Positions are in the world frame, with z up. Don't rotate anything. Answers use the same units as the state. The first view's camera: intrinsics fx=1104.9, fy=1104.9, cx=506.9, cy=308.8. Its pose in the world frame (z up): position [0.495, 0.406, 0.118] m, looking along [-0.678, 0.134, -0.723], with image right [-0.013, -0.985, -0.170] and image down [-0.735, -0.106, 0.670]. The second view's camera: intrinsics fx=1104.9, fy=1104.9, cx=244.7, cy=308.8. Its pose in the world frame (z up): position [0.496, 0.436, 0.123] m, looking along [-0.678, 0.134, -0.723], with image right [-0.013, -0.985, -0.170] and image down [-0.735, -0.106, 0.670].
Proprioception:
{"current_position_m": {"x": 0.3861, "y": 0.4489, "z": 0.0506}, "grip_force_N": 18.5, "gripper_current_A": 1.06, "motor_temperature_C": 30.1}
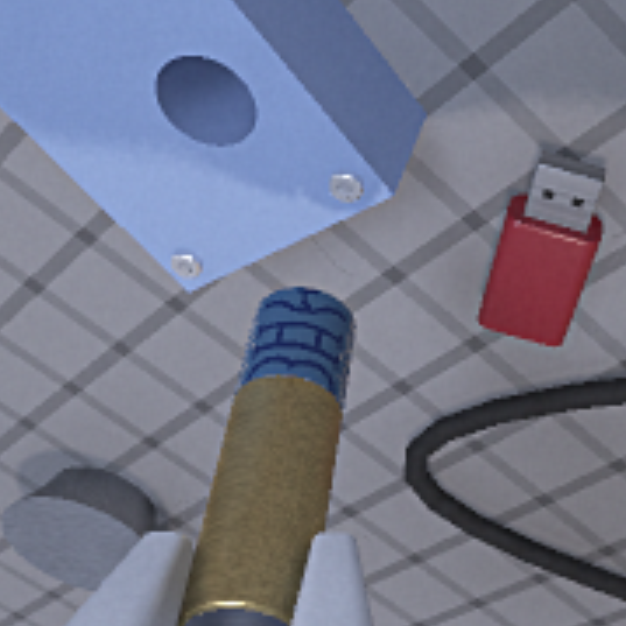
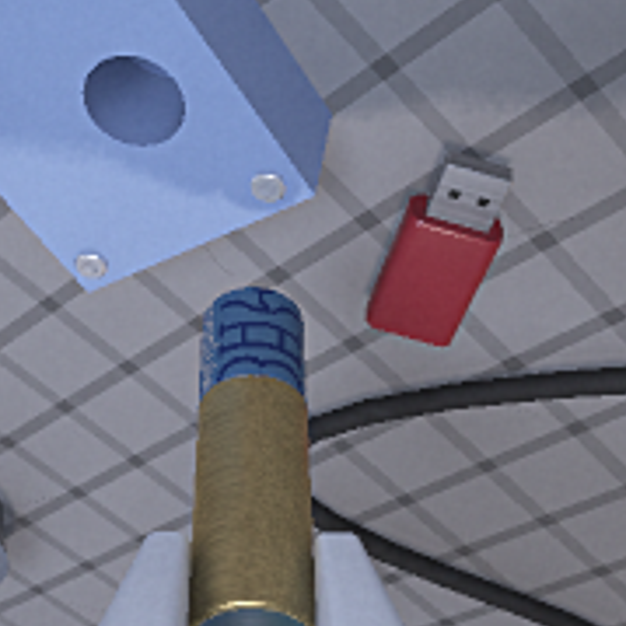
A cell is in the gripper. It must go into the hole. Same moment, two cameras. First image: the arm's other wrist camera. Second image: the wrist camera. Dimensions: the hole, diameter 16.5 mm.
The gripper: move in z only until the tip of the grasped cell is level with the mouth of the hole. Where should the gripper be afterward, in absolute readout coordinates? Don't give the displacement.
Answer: {"x": 0.3861, "y": 0.4489, "z": 0.0192}
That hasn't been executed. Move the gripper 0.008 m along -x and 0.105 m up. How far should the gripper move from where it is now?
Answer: {"x": -0.0080, "y": 0.0000, "z": 0.1050}
